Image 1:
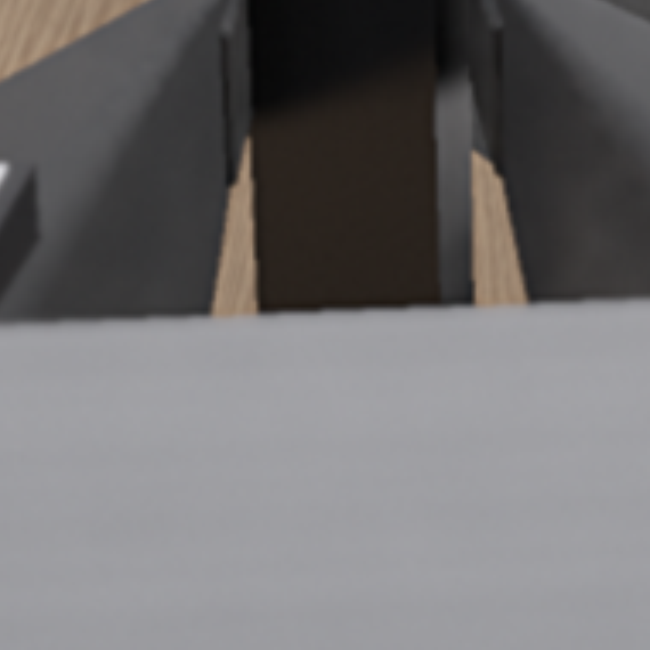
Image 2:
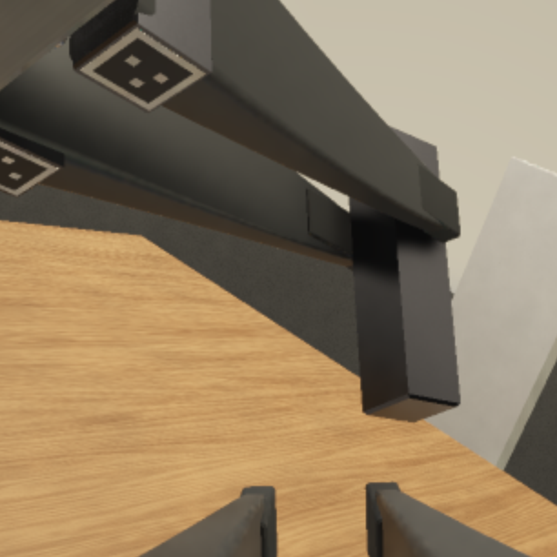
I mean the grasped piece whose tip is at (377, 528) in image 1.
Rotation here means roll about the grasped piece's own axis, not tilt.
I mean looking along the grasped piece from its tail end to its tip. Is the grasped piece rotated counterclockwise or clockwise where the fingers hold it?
Clockwise
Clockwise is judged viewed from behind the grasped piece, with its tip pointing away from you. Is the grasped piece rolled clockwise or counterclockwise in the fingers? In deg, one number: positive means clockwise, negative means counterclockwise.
14
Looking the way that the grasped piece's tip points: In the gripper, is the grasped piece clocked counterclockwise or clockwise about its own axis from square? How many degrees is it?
14 degrees clockwise
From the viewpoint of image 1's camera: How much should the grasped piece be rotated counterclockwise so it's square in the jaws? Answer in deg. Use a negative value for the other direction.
14
